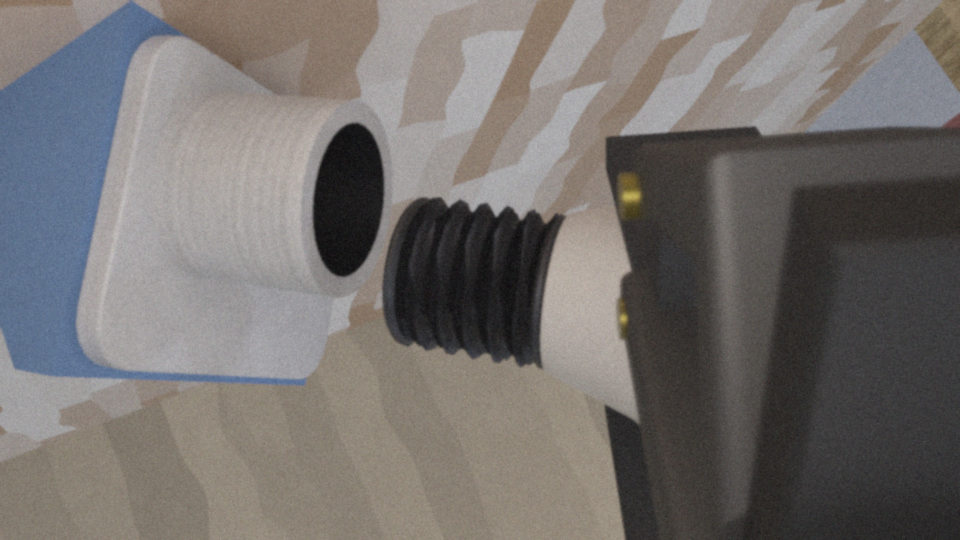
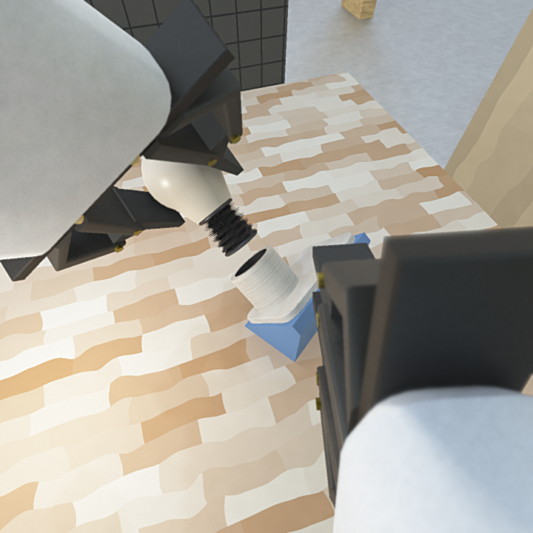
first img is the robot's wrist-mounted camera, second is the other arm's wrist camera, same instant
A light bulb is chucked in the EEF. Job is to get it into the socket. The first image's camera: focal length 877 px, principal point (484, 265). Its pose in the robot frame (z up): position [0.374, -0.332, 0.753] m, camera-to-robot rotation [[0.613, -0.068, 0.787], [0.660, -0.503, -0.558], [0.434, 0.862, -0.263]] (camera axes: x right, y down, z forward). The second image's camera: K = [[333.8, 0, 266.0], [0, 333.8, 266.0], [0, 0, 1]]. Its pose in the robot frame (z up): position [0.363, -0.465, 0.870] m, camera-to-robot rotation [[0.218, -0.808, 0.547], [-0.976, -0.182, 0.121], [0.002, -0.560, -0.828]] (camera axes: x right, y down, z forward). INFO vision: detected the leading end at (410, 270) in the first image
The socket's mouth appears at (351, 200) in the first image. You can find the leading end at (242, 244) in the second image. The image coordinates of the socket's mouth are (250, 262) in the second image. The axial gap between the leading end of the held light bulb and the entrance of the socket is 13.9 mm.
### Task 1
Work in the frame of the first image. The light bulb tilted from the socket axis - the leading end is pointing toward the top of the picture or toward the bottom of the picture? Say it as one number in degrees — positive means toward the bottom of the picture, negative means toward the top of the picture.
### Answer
-1

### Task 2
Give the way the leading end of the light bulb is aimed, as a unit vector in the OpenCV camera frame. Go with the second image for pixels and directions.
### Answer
[0.61, 0.76, 0.22]

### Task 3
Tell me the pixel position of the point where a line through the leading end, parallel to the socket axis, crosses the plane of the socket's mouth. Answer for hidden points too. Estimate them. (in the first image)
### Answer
(336, 260)

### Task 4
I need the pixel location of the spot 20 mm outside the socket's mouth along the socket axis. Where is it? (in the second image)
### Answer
(230, 239)

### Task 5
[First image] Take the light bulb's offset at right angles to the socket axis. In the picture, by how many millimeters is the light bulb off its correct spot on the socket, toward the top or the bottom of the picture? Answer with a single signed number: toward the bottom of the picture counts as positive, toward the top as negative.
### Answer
+11 mm

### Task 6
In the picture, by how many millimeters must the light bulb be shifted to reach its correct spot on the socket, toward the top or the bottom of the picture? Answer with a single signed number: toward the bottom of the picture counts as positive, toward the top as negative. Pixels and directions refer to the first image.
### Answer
-11 mm

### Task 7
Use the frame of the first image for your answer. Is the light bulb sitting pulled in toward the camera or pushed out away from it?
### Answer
Pulled in toward the camera, 3 mm.

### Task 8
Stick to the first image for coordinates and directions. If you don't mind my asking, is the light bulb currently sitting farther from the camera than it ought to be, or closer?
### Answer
closer

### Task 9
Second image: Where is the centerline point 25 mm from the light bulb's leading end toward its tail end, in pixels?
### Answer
(215, 211)

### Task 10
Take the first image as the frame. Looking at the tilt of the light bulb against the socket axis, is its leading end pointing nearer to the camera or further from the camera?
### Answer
nearer

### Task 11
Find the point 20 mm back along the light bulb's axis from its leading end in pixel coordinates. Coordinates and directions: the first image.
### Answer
(525, 287)

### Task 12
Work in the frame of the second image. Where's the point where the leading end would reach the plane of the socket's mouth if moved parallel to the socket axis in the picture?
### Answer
(256, 261)

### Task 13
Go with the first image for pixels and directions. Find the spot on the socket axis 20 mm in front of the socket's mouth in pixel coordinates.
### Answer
(457, 212)
